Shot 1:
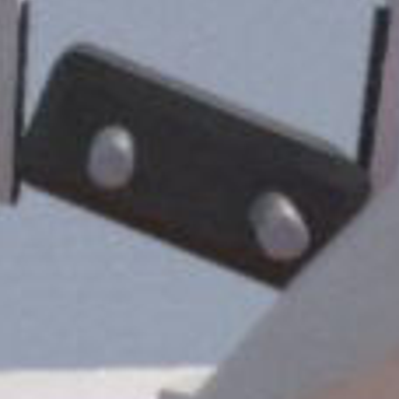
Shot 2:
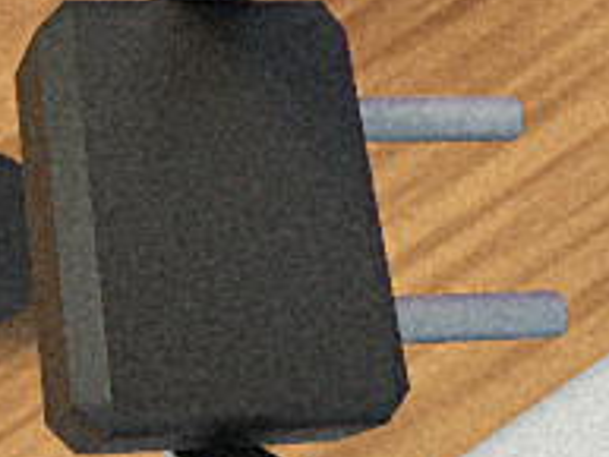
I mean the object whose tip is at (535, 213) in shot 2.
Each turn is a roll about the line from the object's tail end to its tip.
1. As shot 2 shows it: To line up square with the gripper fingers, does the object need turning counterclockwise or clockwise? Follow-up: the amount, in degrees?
20° clockwise
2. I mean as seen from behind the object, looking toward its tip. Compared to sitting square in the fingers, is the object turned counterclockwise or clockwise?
counterclockwise
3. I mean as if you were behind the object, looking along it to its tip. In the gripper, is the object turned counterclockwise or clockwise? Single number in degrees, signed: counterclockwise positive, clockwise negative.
20
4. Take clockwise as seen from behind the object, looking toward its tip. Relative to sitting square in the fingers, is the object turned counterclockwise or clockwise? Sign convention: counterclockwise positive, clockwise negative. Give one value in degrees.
20
